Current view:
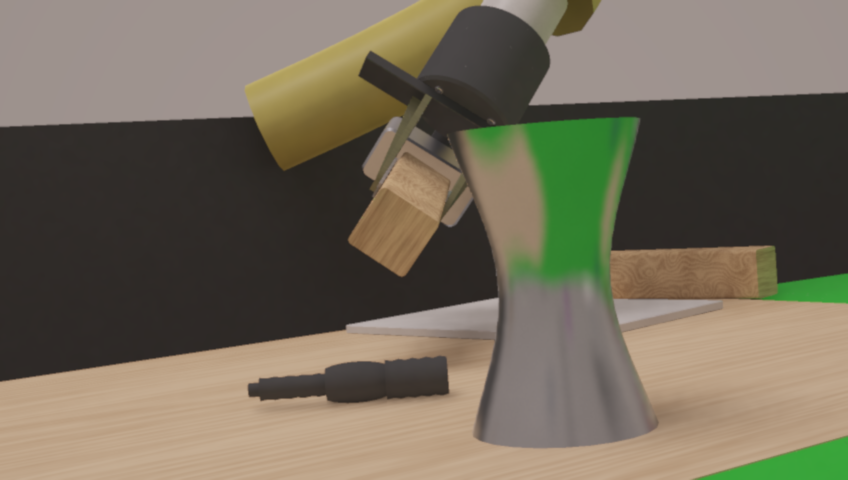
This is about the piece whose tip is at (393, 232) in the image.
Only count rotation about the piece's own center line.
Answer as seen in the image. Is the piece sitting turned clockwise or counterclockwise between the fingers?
Clockwise
